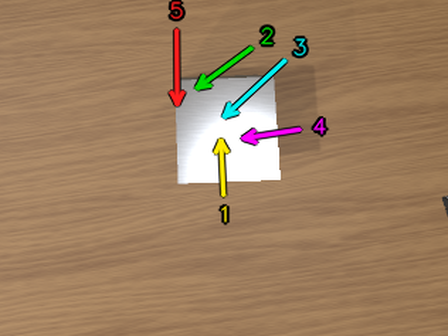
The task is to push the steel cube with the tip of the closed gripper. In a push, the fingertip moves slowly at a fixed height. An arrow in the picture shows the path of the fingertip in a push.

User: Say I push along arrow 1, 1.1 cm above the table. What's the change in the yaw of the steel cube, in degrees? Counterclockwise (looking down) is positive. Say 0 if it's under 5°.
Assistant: 0
